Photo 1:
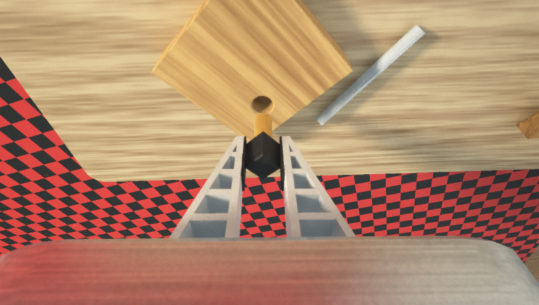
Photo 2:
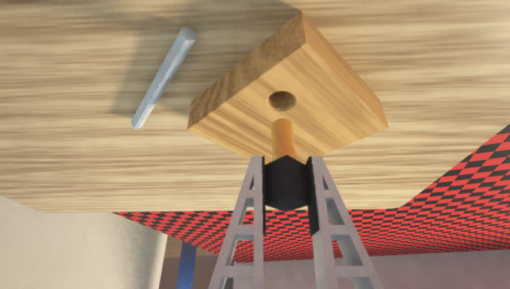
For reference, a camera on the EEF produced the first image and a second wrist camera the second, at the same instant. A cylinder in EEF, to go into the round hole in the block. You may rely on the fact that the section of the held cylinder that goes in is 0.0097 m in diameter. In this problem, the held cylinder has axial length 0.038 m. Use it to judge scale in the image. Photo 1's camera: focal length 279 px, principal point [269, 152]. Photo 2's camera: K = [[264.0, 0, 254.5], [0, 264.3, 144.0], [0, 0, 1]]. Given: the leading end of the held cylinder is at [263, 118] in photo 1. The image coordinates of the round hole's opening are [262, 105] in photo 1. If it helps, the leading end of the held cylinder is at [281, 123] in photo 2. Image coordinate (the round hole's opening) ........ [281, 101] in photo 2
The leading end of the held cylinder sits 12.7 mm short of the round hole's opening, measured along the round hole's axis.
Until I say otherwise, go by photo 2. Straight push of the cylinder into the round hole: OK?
Yes. It's lined up and straight, so guide it straight in.
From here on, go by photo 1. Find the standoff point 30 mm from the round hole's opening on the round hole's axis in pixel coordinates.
[262, 139]
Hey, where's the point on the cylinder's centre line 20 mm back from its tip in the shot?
[263, 142]
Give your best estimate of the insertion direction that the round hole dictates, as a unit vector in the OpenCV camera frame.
[-0.02, -0.70, 0.71]
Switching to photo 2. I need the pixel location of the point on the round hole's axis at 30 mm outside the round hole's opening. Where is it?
[284, 157]
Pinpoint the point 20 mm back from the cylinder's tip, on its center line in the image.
[284, 162]
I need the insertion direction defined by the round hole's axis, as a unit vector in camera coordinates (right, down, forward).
[0.00, -0.85, 0.53]
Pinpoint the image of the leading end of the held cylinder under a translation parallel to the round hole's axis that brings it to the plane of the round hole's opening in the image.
[280, 101]
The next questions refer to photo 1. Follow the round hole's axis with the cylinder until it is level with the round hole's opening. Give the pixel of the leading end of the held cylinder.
[263, 105]
